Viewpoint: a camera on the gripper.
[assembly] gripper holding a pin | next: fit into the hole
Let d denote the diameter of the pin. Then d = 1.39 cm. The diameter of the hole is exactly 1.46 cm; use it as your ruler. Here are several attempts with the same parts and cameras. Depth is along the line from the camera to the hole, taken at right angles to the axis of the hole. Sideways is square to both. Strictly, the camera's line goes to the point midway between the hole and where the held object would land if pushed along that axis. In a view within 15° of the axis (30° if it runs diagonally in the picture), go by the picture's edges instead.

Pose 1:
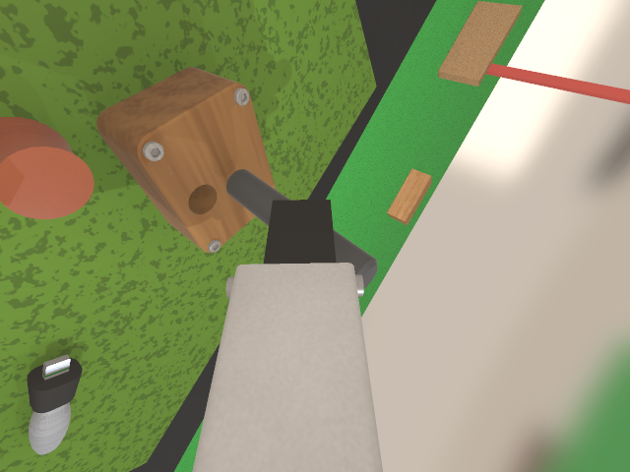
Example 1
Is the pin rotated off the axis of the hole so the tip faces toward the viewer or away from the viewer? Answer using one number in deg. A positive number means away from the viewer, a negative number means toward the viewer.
3
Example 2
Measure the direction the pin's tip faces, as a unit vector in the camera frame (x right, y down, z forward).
[-0.71, -0.52, 0.48]

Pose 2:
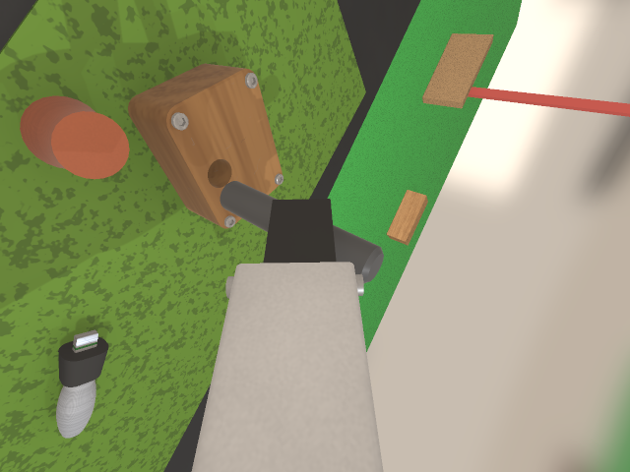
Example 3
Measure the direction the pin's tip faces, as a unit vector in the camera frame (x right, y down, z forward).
[-0.79, -0.39, 0.47]

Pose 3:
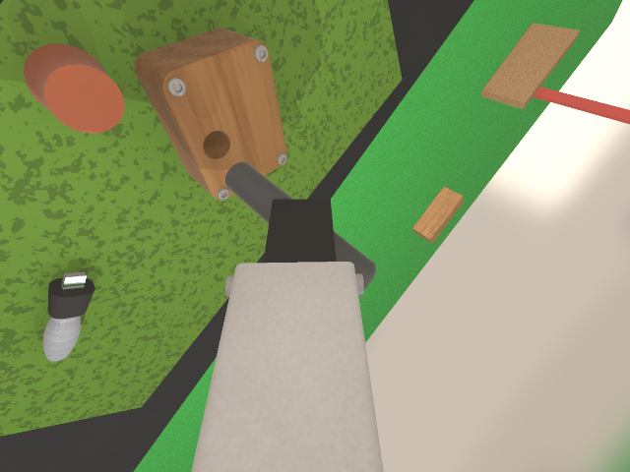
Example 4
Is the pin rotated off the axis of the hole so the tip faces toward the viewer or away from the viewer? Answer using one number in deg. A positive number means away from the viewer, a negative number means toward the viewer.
-5
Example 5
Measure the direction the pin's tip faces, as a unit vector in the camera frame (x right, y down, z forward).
[-0.70, -0.58, 0.42]

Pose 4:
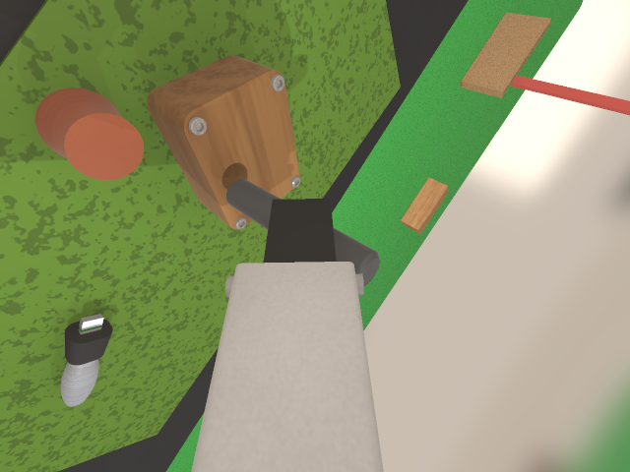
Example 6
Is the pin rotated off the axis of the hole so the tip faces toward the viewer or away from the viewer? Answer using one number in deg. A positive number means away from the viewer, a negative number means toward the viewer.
4
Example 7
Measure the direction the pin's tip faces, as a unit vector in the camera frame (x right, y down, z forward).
[-0.73, -0.43, 0.53]

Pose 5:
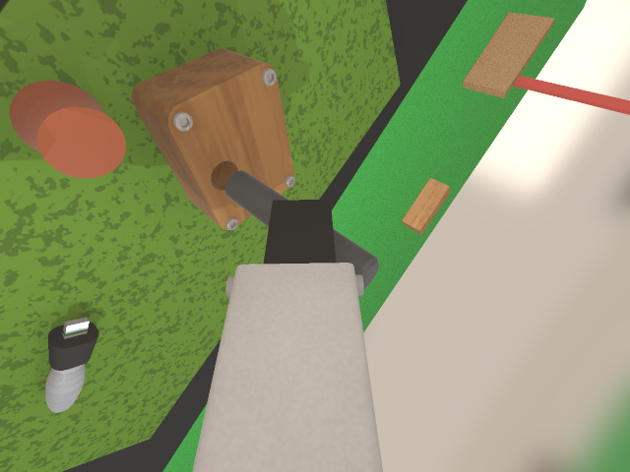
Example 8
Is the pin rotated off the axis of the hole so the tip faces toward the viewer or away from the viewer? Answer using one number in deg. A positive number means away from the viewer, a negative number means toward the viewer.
0
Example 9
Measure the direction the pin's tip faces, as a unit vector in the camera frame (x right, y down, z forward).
[-0.72, -0.50, 0.48]
